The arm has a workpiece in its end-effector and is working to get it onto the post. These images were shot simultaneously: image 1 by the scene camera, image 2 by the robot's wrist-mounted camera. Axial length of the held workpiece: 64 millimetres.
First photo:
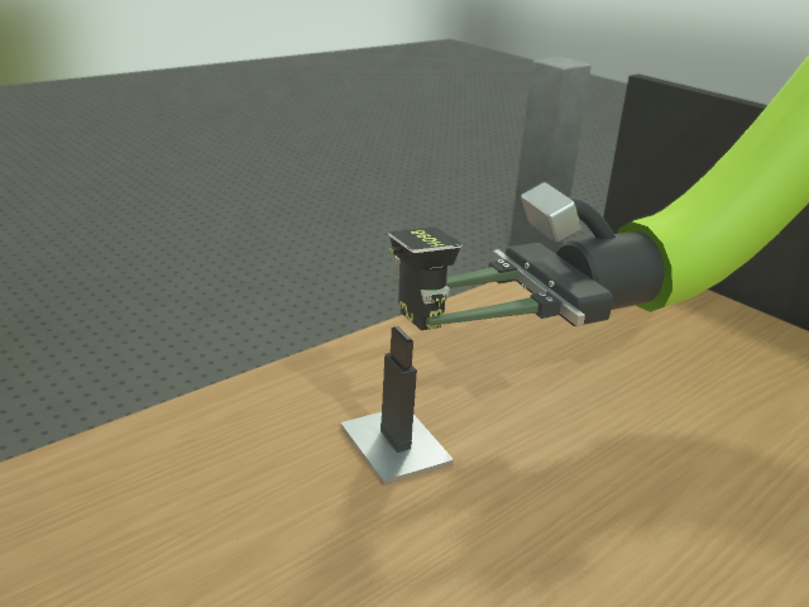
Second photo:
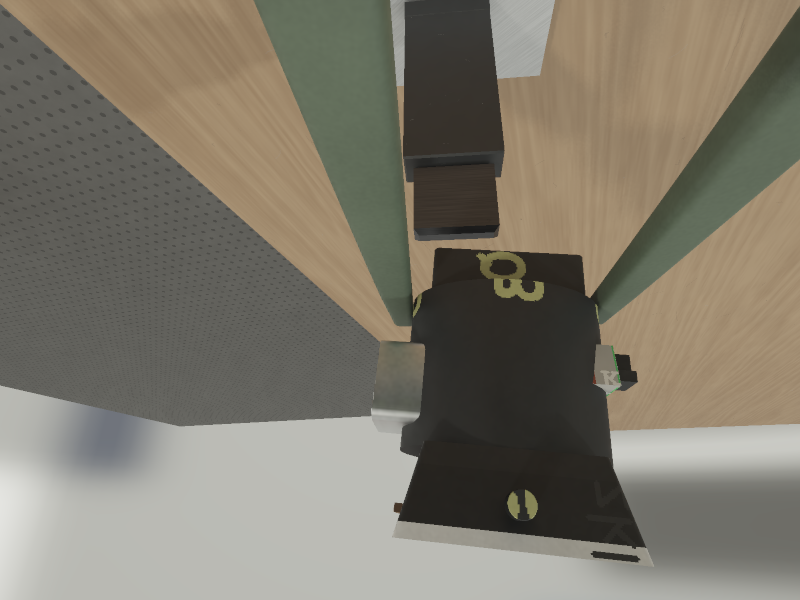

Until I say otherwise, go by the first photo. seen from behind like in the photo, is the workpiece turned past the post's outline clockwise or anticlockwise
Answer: clockwise
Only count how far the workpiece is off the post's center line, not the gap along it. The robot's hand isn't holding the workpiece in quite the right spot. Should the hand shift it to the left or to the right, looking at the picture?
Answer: It should shift it to the left.
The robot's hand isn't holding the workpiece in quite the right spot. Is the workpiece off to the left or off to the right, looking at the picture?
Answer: It's off to the right.
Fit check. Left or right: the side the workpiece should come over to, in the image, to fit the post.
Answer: Left
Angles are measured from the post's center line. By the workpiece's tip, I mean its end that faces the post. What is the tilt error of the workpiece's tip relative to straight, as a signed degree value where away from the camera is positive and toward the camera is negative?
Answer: -5°
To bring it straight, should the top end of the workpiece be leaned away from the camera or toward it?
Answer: Lean it 5 degrees toward the camera.
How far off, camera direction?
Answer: 6 mm too close to the camera.
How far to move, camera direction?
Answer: 6 mm away from the camera.
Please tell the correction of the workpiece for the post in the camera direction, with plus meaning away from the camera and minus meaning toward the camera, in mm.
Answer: +6 mm
